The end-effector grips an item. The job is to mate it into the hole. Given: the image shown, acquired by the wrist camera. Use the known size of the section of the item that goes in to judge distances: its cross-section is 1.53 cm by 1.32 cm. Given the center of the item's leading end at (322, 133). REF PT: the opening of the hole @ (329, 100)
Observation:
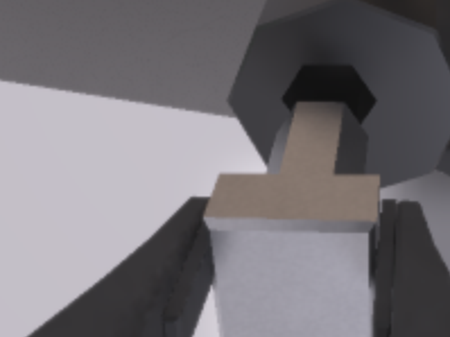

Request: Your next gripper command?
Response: It's lined up and straight, so slide it straight in.
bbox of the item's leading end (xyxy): [282, 102, 362, 162]
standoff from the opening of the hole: 9.2 mm
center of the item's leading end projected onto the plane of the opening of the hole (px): (329, 100)
